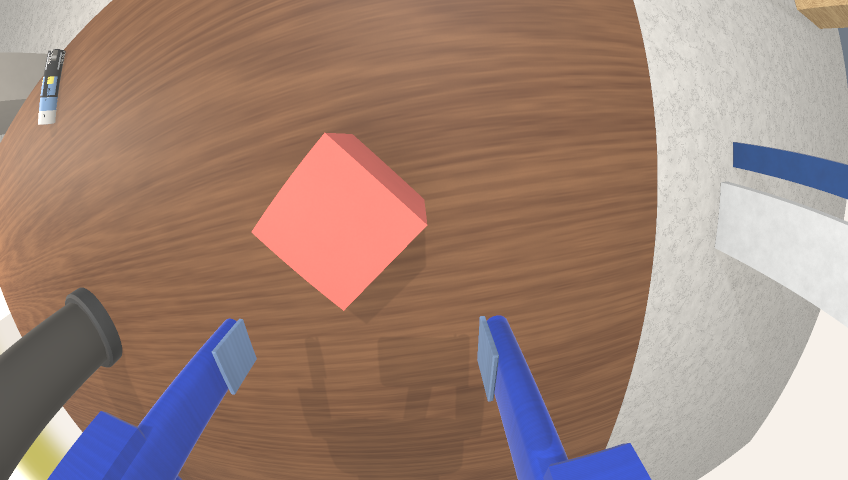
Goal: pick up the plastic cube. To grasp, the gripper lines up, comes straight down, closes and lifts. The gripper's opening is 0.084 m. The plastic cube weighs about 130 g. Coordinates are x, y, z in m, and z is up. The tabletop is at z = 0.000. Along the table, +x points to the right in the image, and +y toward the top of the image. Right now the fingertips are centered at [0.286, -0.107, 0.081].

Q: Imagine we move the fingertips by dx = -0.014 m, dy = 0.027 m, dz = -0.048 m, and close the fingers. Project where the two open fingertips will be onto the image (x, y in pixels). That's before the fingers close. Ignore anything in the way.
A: [259, 234] and [432, 225]

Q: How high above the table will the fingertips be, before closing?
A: 0.033 m

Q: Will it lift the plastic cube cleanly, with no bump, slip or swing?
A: Yes
